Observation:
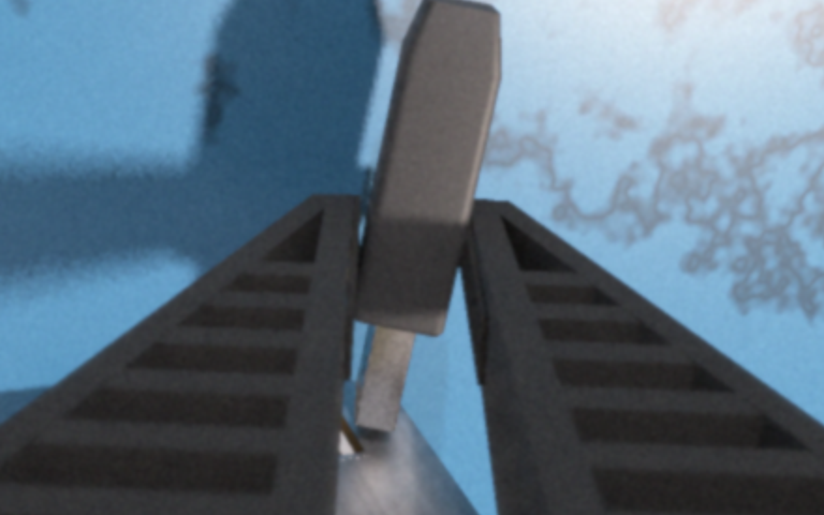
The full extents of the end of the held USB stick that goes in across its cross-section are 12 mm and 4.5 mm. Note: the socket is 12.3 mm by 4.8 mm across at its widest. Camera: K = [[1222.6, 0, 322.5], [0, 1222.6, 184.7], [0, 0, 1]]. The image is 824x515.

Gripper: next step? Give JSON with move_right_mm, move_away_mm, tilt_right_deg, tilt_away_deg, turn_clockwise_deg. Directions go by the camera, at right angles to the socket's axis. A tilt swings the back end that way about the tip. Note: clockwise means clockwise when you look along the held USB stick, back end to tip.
{"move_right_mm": -5.1, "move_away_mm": -1.9, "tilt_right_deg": -9, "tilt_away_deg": -4, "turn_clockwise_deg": -19}
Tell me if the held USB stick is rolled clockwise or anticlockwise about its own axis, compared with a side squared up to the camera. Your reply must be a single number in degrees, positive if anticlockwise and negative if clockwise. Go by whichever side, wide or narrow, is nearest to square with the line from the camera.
5
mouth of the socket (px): (328, 427)
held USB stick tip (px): (374, 406)
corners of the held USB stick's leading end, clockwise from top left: (355, 382), (393, 389), (394, 433), (353, 425)
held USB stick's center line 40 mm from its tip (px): (448, 62)
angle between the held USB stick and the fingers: 94°
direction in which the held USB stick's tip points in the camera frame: [-0.19, 0.95, 0.24]
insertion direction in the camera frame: [-0.02, 0.95, 0.31]
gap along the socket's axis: 1.8 mm
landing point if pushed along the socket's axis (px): (373, 420)
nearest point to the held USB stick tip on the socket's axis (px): (329, 413)
